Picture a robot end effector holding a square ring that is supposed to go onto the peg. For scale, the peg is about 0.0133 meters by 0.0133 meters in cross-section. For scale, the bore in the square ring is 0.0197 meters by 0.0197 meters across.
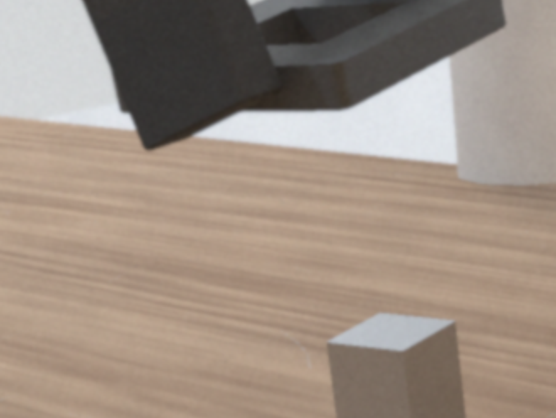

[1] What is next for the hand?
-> Tilt the square ring's tail end 4 deg right, pivoting on its leading end. Move the square ring 6 mm right and 7 mm away from the camera. Then slide it straight on.

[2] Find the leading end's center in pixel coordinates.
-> (314, 69)

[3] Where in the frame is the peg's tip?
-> (391, 331)

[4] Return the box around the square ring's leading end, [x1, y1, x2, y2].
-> [114, 24, 512, 114]

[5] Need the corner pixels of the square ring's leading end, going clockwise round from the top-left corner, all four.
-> (114, 114), (286, 33), (512, 24), (346, 112)

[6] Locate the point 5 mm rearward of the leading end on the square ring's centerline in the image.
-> (307, 32)

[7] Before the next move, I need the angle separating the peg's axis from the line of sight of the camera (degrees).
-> 72 deg

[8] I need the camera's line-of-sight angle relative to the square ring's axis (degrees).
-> 78 deg

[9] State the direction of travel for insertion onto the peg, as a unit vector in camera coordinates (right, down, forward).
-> [0.13, 0.93, 0.35]

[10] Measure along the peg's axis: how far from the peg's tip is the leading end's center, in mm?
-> 40 mm

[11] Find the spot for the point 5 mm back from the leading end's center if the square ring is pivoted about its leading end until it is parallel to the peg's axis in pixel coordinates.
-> (309, 32)

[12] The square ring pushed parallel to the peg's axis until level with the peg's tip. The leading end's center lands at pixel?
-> (349, 351)

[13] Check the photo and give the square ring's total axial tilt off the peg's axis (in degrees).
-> 4 deg
